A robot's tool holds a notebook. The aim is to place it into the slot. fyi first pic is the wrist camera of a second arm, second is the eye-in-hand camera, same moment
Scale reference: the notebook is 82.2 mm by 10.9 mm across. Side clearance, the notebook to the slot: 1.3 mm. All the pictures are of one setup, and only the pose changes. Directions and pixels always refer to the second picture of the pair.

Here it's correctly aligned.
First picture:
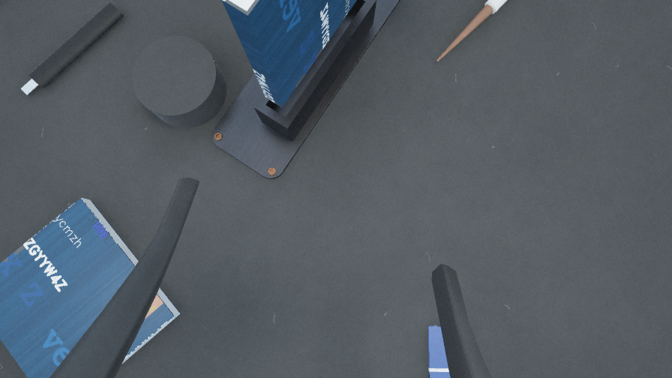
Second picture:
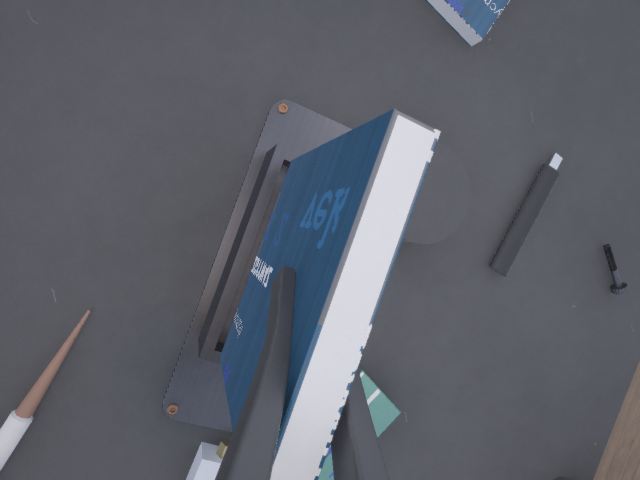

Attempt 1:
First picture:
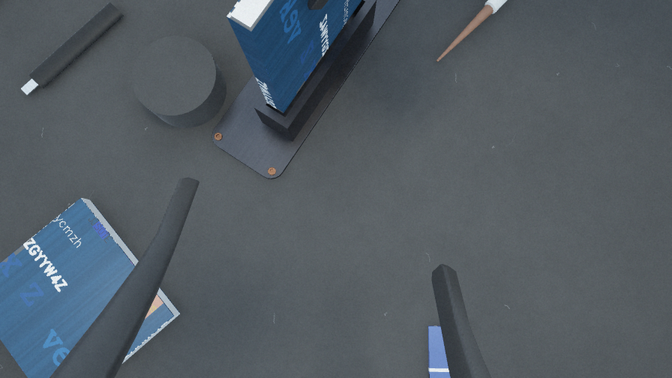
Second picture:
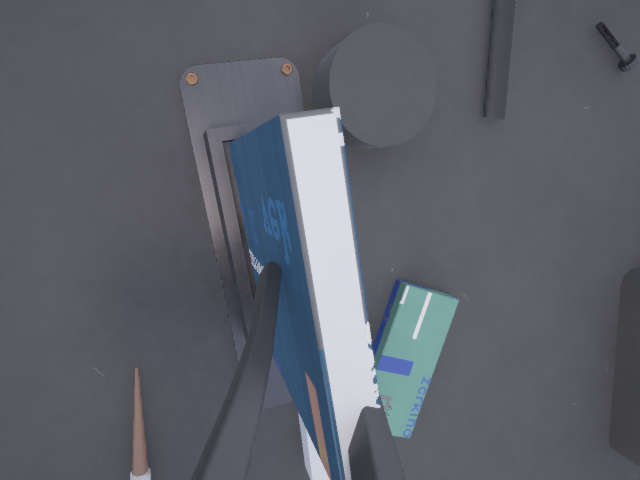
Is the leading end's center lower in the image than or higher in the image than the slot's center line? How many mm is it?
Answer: 0 mm
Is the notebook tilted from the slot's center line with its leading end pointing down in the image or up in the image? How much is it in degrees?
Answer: 0.3° down
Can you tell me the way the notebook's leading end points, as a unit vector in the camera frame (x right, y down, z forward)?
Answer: [-0.30, -0.16, 0.94]

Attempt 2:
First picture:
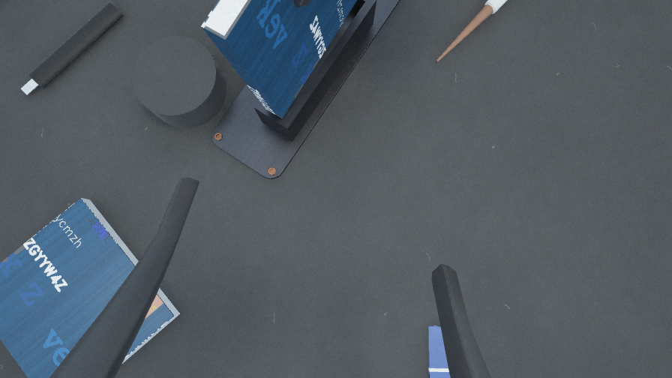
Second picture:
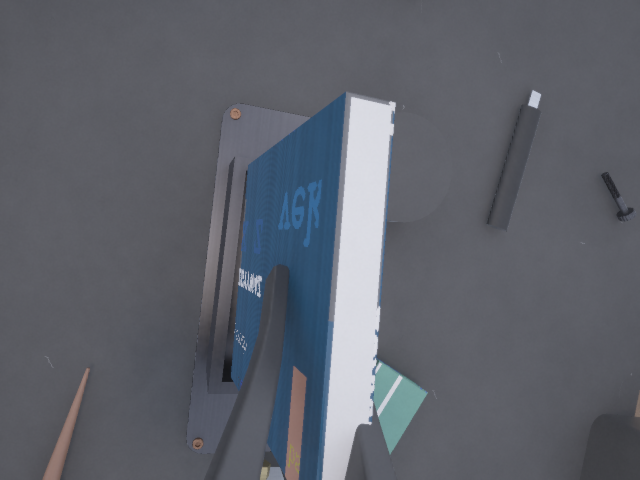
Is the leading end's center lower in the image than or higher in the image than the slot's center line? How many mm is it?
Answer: 3 mm higher
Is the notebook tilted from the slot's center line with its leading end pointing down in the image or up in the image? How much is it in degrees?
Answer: 2.8° down
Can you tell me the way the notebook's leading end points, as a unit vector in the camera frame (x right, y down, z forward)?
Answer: [-0.37, -0.01, 0.93]

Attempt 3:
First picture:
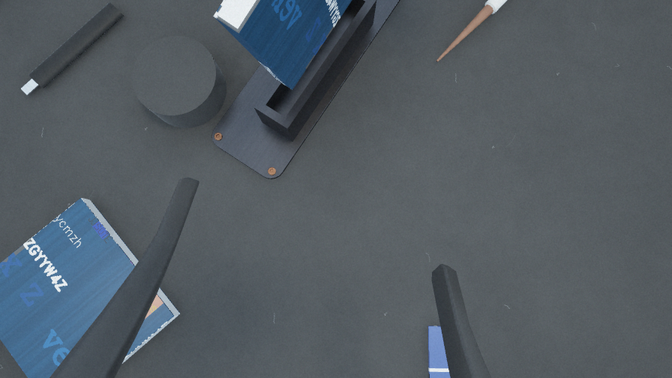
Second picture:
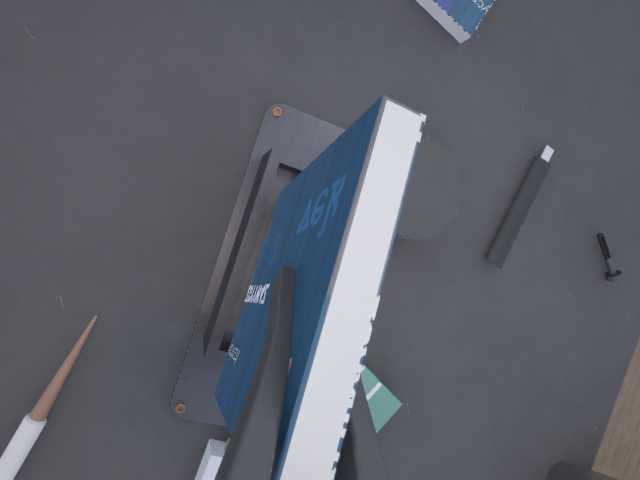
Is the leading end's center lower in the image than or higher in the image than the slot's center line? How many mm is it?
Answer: 10 mm lower
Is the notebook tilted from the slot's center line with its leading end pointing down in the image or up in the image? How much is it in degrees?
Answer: 10.8° down
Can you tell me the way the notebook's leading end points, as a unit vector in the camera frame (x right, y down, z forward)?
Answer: [-0.33, 0.12, 0.94]
